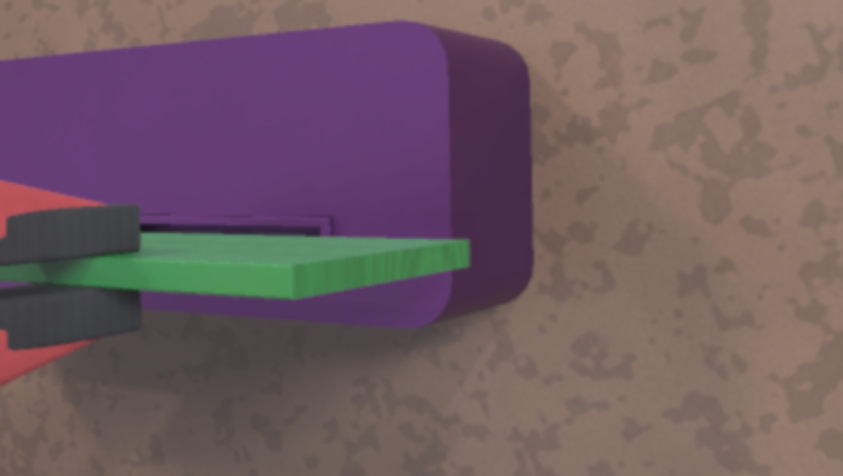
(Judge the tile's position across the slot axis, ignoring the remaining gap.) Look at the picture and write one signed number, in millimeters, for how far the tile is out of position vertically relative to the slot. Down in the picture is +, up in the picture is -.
+3.3 mm
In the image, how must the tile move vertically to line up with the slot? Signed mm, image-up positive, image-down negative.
+3.3 mm
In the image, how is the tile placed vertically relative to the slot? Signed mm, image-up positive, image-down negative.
-3.3 mm
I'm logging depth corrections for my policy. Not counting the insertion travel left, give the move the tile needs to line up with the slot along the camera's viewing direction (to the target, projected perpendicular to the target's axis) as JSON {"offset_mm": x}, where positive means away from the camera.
{"offset_mm": 31.5}
